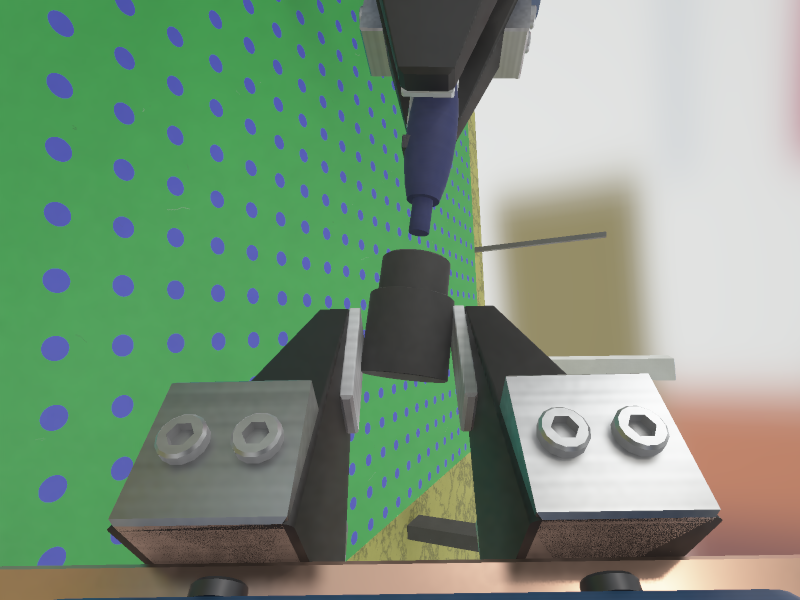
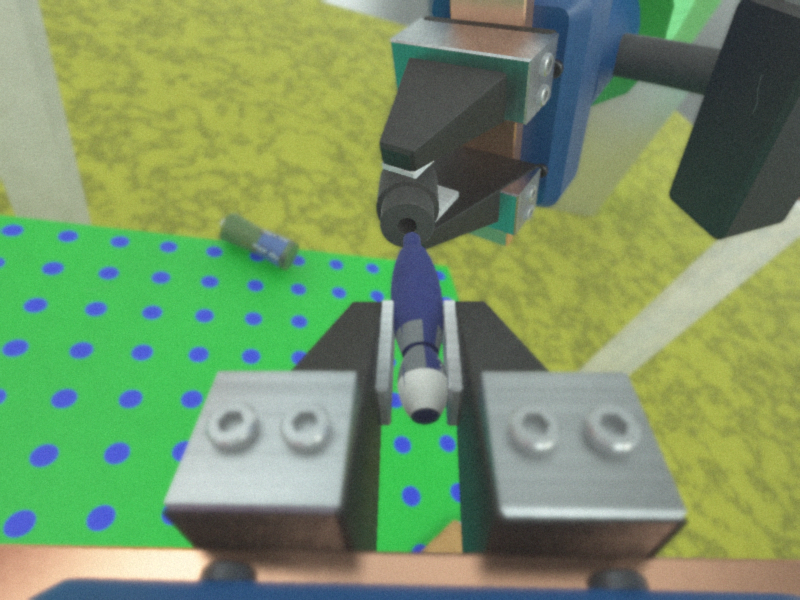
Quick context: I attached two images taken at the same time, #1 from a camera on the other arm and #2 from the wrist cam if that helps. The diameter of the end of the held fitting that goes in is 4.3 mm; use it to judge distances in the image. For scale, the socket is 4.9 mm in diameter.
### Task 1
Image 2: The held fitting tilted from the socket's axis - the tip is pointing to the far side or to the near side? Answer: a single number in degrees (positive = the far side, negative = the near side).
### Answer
1

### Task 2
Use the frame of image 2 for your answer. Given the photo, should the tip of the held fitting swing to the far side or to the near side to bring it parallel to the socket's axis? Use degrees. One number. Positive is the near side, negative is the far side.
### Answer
1

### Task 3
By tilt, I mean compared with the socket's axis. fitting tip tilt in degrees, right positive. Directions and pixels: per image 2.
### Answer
-3

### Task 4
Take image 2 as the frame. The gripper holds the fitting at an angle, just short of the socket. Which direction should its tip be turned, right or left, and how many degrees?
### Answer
Right, 3 degrees
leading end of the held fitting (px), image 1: (418, 233)
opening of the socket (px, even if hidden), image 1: (416, 260)
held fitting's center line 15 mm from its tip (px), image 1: (427, 166)
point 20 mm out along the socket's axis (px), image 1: (426, 173)
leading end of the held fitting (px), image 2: (411, 239)
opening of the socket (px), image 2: (407, 226)
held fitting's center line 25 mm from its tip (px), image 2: (416, 306)
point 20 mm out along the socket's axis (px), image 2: (405, 276)
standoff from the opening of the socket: 5.6 mm
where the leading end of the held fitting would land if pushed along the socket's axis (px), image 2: (411, 226)
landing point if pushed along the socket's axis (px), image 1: (415, 258)
